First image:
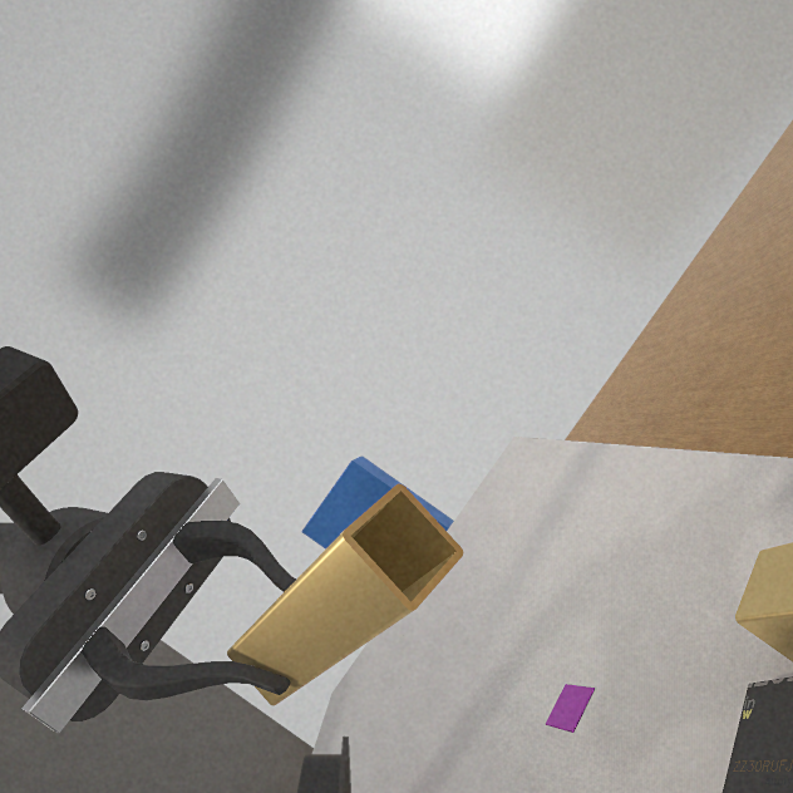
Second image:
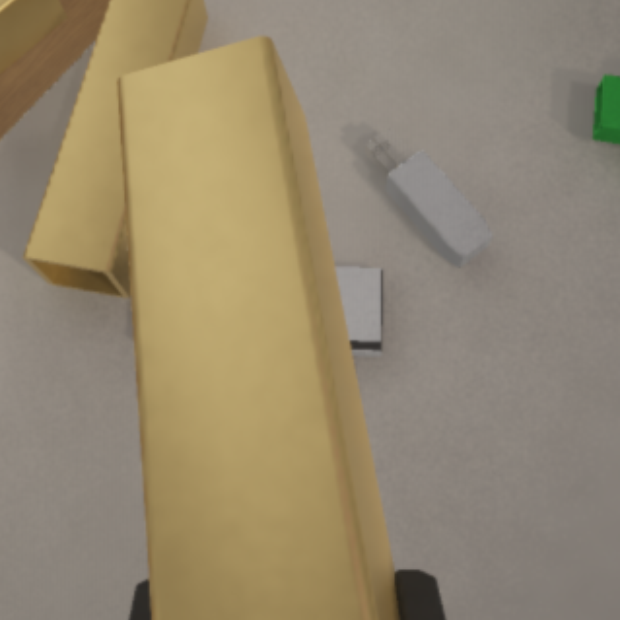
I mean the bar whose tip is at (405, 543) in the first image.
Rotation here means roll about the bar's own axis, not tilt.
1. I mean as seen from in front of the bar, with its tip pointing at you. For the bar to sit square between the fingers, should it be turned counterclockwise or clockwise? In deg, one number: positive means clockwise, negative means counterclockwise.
-15
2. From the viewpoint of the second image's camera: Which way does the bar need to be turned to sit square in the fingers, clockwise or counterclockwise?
clockwise
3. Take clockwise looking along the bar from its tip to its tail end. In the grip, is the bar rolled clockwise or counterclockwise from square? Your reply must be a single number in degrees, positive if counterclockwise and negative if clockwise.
-15
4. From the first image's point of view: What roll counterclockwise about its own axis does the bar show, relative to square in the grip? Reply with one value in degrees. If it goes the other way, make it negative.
-15
